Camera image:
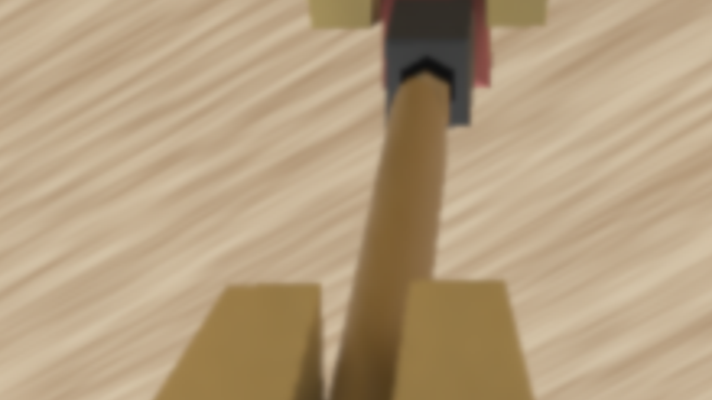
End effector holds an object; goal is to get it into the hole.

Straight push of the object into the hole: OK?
Yes. It's lined up and straight, so slide it straight in.
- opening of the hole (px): (427, 85)
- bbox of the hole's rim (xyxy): [399, 56, 454, 113]
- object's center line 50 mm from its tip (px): (379, 375)
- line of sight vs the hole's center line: 20°
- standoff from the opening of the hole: 3.5 mm
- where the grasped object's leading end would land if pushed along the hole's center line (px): (427, 85)
